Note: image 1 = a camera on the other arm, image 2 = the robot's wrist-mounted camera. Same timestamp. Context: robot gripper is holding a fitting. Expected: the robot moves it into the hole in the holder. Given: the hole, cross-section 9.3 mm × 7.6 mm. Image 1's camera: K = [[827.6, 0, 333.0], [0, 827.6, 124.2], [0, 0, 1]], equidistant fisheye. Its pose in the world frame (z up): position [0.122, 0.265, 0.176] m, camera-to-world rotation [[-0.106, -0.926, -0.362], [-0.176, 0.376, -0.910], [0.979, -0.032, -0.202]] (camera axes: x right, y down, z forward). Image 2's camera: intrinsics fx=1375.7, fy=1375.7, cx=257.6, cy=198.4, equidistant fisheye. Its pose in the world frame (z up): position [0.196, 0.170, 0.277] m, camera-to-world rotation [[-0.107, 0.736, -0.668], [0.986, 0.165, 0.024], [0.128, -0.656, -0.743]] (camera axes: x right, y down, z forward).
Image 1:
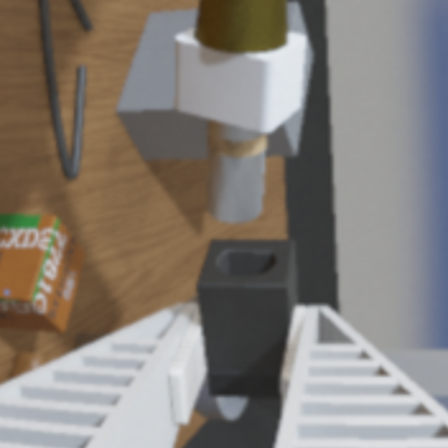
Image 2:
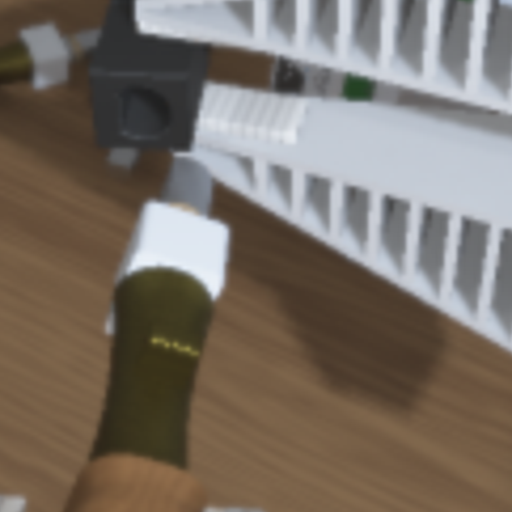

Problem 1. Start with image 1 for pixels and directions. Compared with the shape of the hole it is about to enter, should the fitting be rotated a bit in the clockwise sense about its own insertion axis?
No
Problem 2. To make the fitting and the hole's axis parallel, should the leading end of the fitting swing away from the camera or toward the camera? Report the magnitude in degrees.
toward, 3 degrees
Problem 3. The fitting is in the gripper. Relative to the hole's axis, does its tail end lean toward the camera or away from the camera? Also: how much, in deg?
toward, 3 degrees
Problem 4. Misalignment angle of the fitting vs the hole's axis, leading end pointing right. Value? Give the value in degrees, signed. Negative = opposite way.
-5
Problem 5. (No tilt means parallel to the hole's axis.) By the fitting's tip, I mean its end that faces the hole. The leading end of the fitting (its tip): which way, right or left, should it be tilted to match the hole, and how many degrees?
Right, 5°
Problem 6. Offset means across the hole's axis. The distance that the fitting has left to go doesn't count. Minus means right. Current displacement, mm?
1.4 mm
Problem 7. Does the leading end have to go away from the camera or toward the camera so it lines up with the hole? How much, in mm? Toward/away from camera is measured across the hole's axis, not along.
away, 8.1 mm
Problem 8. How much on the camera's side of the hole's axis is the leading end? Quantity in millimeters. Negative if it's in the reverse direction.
8.1
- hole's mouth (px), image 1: [247, 260]
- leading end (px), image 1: [234, 209]
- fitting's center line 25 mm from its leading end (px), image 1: [240, 46]
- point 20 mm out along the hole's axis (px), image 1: [239, 147]
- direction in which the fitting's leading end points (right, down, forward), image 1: [-0.09, 0.90, 0.42]
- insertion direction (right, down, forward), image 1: [0.01, 0.92, 0.38]
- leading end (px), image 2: [183, 180]
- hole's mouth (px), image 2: [140, 113]
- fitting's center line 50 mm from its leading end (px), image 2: [141, 446]
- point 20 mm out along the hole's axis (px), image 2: [116, 206]
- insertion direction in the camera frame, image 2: [0.09, -0.67, 0.74]
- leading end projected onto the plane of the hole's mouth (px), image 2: [196, 116]
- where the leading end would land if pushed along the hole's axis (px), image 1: [240, 288]
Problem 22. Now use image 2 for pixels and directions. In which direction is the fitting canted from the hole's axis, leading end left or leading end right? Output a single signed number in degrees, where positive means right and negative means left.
-1
